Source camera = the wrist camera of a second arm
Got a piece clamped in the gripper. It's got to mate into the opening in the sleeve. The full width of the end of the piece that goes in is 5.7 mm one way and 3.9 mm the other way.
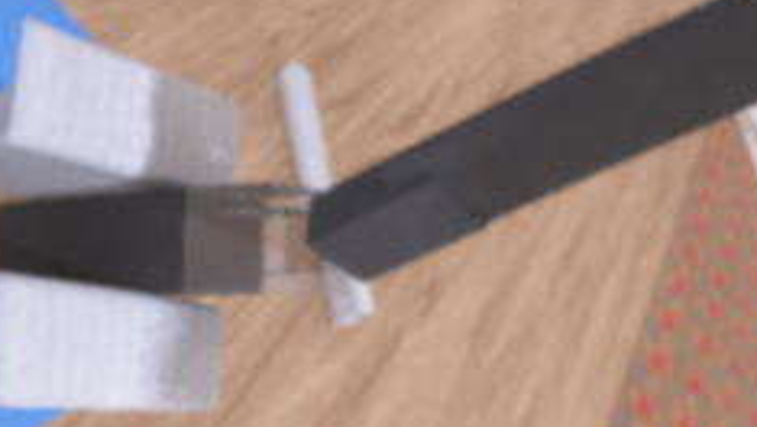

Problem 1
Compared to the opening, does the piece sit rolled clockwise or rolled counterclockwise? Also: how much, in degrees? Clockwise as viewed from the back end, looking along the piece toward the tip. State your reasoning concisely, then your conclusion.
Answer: Across its tip, its midline runs from x=305, y=222 to x=363, y=261
Matched to the opening, that would run from x=307, y=240 to x=361, y=244
So it's rolled about 27° clockwise
=> Clockwise, 27°
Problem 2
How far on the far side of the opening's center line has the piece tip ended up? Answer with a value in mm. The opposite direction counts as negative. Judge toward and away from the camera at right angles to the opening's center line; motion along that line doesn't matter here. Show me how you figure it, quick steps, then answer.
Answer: Tip at x=335, y=242, opening at x=311, y=241
Gap along the axis ≈ 7.5 mm
Pushed straight in, it lands at x=250, y=244
Its miss has a component of 61.4 px towards the camera
Scale that way ≈ 8.65 px/mm
Offset = 61.4 / 8.65 = 7.1 mm
=> -7.1
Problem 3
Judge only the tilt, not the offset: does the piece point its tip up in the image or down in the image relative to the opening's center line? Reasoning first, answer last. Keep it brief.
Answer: Tip at x=335, y=242
20 mm back along its center line: x=589, y=120
If it were straight, that would be at x=612, y=238
The difference has a component of 118.9 px up in the image
At about 17.0 px/mm, that's 118.9 / 17.0 = 7.0 mm
Its back end leans asin(7.0 / 20) = 20° that way, so its tip points down in the image
=> Down
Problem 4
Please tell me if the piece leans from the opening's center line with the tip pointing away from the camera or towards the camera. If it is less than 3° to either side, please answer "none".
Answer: none
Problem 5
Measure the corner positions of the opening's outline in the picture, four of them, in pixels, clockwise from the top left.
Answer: x=285, y=206, x=338, y=213, x=336, y=273, x=283, y=270
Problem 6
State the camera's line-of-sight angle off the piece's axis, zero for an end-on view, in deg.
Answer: 55°
